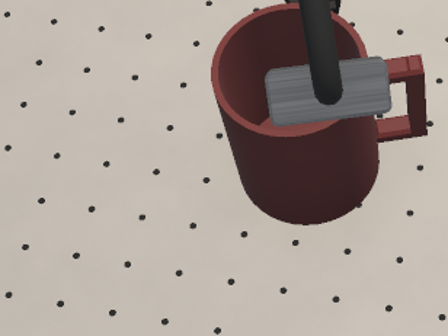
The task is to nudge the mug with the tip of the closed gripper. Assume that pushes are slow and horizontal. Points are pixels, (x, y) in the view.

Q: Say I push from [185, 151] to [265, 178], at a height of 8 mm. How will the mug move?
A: It slides, and turns counterclockwise by about 20° (seen from above).
